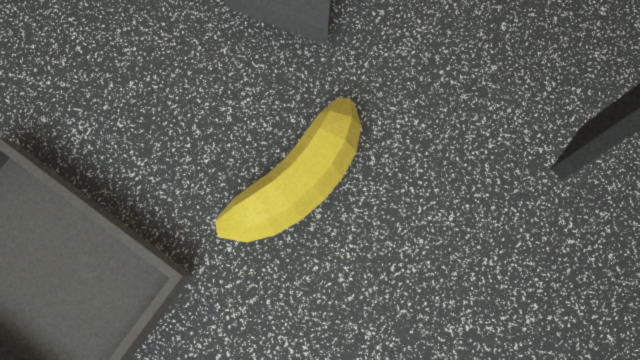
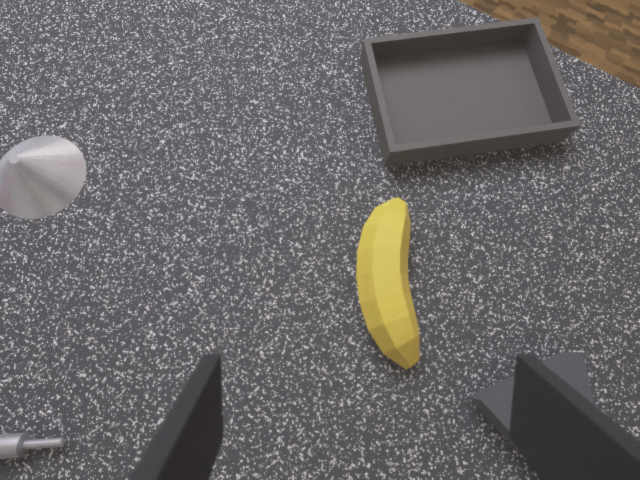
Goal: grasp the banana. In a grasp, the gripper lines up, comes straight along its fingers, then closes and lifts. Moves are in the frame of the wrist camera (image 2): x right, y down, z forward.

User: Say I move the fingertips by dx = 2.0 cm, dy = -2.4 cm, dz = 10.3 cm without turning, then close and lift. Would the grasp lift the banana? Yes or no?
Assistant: Yes

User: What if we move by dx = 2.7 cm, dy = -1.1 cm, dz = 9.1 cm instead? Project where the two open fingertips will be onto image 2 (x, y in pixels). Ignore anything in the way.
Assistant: (322, 301) and (477, 302)
